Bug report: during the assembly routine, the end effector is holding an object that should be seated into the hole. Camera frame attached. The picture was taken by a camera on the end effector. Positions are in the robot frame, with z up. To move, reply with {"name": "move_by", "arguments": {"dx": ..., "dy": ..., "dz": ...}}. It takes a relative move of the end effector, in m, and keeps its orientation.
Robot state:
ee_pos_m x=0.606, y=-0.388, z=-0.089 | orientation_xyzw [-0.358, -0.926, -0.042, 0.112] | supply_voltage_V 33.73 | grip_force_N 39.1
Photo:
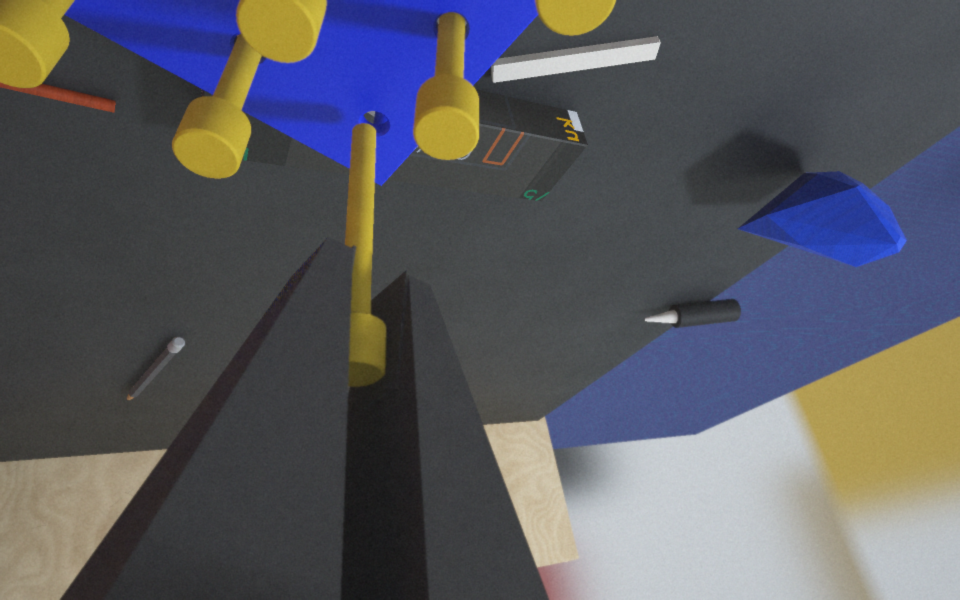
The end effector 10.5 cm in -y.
{"name": "move_by", "arguments": {"dx": 0.000, "dy": -0.105, "dz": 0.000}}
